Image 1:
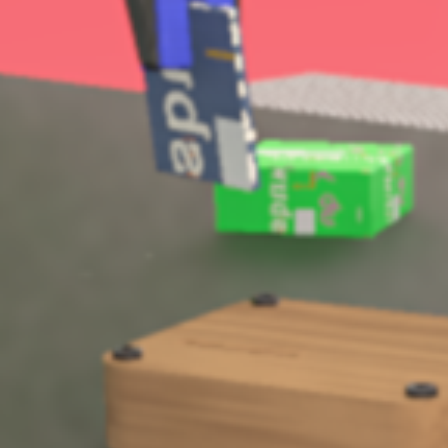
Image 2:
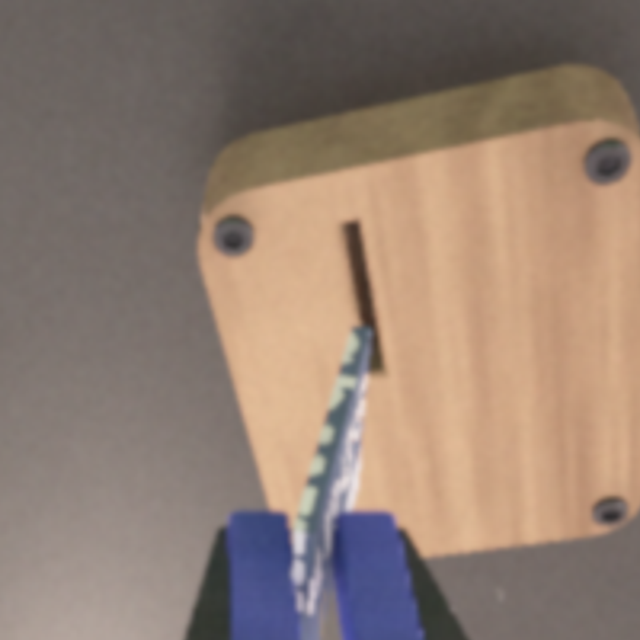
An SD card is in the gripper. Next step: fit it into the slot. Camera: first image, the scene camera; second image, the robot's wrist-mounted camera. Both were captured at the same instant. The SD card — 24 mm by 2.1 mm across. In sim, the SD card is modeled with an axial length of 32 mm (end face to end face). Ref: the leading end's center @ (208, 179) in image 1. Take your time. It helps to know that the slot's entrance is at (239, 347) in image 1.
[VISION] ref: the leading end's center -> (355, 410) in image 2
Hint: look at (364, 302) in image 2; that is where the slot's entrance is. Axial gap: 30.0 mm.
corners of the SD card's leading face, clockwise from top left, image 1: (156, 171), (164, 167), (261, 187), (252, 191)
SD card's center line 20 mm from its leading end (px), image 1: (193, 70)
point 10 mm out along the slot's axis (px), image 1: (238, 292)
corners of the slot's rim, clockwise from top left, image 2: (341, 225), (360, 221), (386, 373), (369, 375)
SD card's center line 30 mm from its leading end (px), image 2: (304, 599)
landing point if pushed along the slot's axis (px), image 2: (352, 272)
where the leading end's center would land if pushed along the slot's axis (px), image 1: (213, 345)
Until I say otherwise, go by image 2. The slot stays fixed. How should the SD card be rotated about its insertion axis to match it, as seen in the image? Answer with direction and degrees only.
counterclockwise 13 degrees
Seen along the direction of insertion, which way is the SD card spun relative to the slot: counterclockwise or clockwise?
It's spun clockwise.
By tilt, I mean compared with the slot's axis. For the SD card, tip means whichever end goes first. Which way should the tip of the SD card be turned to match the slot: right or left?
Left
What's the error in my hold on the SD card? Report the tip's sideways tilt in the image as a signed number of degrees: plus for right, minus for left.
11°
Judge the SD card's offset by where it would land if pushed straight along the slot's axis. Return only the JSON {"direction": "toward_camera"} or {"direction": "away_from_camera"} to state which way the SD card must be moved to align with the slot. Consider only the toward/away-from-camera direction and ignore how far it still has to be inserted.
{"direction": "away_from_camera"}
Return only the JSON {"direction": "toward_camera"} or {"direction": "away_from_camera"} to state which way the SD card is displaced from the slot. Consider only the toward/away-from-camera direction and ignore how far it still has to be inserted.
{"direction": "toward_camera"}
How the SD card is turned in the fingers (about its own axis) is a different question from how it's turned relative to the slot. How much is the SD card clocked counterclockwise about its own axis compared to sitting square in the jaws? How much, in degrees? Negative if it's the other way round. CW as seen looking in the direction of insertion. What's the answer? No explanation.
+2
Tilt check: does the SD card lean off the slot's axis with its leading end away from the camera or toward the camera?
toward
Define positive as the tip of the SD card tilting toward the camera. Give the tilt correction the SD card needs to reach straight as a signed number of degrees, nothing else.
-2
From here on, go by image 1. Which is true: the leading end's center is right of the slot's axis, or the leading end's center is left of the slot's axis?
left
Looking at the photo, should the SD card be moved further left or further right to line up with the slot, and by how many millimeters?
Further right, 5 mm
